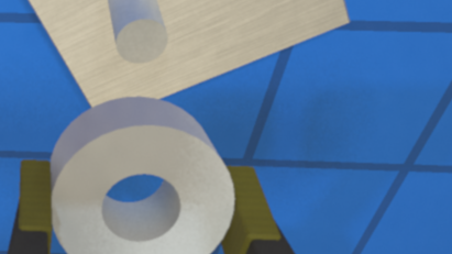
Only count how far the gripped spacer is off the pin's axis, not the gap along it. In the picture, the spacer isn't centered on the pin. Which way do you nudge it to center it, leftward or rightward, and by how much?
Rightward, 7.1 mm
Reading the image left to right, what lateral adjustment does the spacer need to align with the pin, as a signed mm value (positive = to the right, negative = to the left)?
+7.1 mm
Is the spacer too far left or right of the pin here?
left
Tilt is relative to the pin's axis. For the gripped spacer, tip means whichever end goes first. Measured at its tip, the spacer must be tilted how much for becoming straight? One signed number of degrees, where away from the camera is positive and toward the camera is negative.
-16°
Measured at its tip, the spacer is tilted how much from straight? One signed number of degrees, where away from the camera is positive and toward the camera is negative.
+16°
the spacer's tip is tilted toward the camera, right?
no
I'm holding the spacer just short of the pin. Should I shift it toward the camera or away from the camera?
I should shift it toward the camera.
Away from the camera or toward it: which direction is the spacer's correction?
Toward the camera.
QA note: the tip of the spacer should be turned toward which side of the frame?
Right
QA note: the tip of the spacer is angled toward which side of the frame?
Left
